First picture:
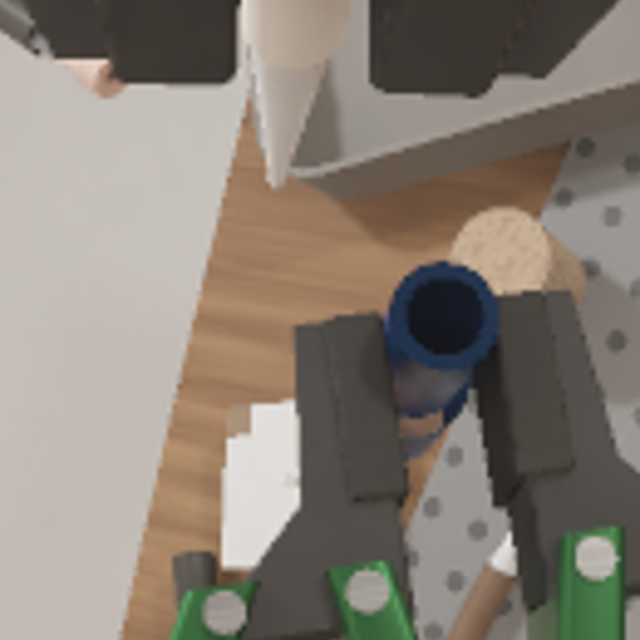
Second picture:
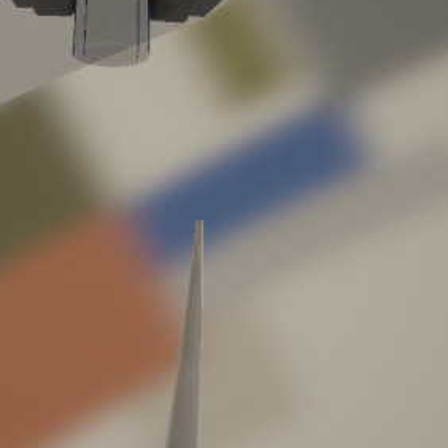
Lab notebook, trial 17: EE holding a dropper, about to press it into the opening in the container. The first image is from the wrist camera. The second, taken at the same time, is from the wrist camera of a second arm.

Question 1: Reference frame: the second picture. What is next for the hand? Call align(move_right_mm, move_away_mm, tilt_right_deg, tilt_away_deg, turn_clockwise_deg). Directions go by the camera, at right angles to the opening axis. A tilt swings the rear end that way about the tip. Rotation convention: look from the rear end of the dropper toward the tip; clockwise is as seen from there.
align(-14.4, -12.2, 2, 1, 0)
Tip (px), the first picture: [276, 182]
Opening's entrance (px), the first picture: [444, 315]
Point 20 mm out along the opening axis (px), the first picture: [465, 276]
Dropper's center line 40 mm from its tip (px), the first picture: [293, 25]
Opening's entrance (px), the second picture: [110, 54]
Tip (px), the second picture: [199, 220]
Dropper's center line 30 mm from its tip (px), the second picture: [186, 396]
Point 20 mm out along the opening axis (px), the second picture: [107, 186]
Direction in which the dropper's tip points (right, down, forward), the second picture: [0.06, -1.00, 0.08]
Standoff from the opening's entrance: 24.2 mm
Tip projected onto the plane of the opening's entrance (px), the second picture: [200, 80]
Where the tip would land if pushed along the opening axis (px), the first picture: [278, 243]
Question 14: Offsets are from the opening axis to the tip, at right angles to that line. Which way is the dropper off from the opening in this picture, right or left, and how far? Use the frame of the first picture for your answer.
Left, 17.2 mm
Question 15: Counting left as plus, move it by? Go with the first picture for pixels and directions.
-17.2 mm
